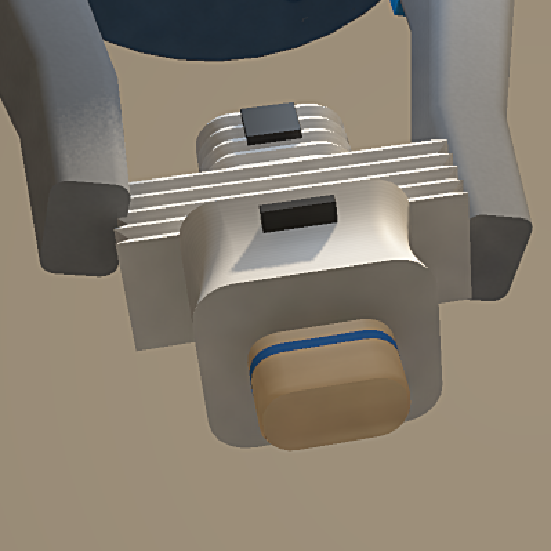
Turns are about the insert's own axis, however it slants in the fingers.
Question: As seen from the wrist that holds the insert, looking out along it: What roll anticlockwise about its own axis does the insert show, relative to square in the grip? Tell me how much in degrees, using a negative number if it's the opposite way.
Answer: -16

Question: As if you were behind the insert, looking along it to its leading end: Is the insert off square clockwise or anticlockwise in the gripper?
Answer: Clockwise
